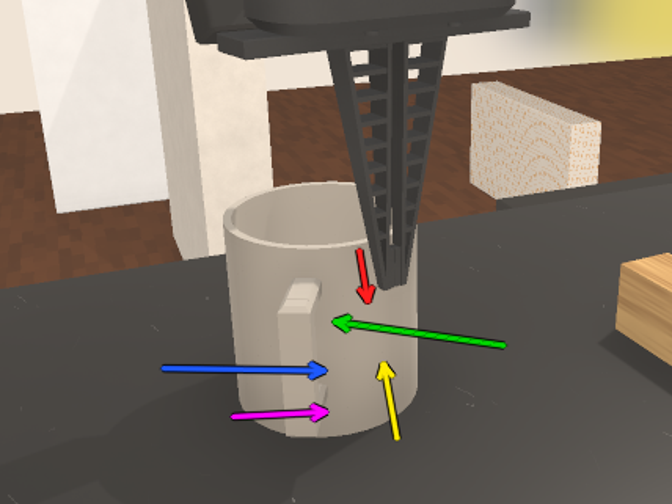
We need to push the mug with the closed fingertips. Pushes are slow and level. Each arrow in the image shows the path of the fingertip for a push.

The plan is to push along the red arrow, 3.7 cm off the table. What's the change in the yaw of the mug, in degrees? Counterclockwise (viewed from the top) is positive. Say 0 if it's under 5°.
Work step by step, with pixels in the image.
The push goes from (359, 250) to (367, 301).
In the image, it goes mostly down.
The center of mass is at (324, 321).
The push's line passes right of the center of mass.
Pushing down, right of the center of mass, turns it clockwise.
Answer: -13
